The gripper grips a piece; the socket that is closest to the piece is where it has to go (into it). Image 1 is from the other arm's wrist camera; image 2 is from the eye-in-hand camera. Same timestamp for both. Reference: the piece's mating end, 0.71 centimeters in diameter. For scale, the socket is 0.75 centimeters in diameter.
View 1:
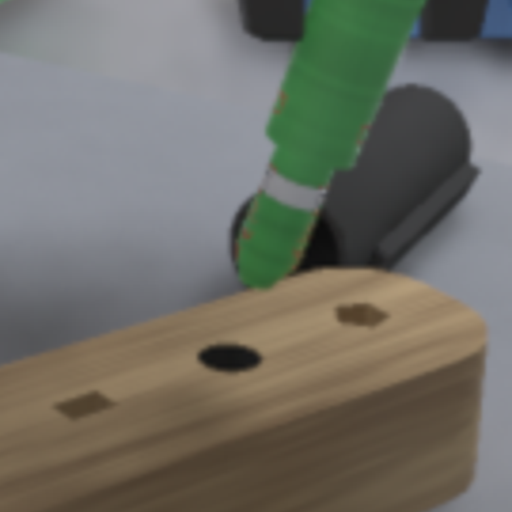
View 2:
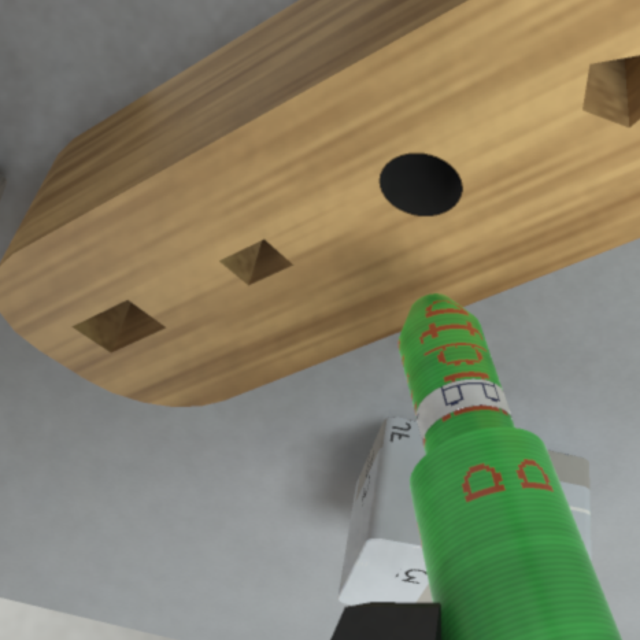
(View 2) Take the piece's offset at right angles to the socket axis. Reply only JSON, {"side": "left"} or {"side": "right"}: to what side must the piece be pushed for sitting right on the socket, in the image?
{"side": "left"}
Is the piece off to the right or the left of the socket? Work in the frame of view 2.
It's off to the right.
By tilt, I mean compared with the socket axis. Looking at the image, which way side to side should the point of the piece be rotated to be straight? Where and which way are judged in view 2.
Right
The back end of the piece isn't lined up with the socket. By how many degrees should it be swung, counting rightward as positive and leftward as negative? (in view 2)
-17°
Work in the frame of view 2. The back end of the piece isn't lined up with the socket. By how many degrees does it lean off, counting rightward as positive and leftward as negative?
+17°
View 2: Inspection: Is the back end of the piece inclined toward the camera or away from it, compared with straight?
The back end is inclined 3° toward the camera.
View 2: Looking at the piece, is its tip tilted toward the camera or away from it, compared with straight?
away
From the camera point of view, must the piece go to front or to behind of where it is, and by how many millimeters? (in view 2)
To front, 3.8 mm
